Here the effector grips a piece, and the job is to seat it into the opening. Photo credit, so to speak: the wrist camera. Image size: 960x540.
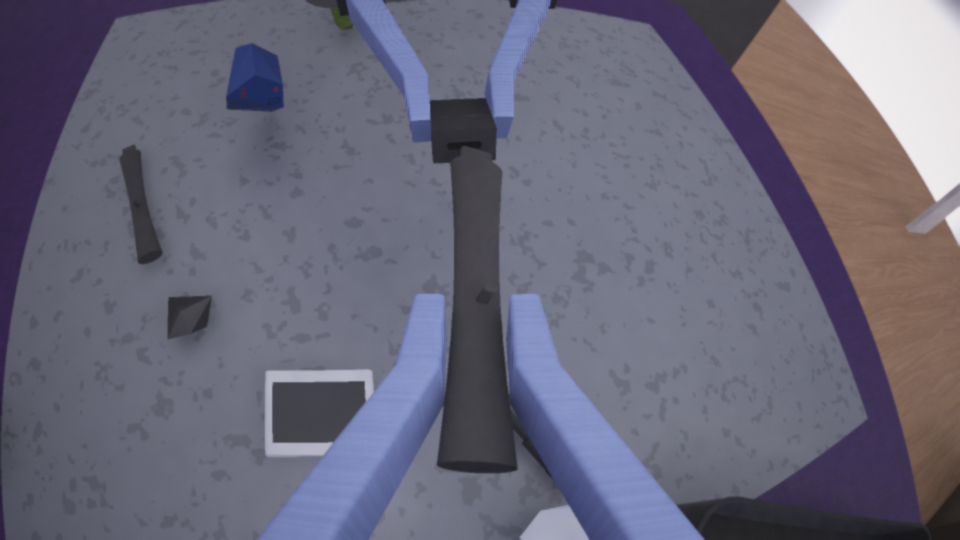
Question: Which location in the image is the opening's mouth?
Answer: (464, 145)
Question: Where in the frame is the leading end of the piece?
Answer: (476, 151)
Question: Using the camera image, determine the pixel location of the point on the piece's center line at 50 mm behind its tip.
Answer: (477, 308)
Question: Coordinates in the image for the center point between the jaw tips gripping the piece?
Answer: (476, 319)
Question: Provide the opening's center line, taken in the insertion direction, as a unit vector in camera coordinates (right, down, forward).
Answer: [-0.12, -0.67, 0.73]
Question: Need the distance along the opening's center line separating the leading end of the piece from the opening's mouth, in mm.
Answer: 3.5 mm
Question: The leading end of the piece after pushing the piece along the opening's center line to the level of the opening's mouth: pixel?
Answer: (475, 145)
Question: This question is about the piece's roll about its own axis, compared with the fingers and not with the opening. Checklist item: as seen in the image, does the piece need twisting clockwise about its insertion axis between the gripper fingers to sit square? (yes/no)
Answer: No
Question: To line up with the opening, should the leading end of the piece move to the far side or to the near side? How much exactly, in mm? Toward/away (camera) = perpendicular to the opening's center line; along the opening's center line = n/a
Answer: Near side, 0.6 mm
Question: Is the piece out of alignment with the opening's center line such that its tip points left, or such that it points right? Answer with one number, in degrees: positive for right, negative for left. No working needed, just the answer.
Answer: 8
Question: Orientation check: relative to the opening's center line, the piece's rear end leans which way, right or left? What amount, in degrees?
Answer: Left, 8 degrees
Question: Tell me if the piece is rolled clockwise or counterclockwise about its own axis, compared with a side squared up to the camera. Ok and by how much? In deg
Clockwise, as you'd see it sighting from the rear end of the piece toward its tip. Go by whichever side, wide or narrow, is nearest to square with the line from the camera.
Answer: Clockwise, 20 degrees
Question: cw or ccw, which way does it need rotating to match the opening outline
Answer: ccw
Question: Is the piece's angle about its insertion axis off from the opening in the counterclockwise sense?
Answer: No.
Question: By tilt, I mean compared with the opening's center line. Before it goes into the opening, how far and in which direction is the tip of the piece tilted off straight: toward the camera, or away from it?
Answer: 8° toward the camera
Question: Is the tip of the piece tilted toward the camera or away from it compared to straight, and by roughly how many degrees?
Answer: Toward the camera, 8°
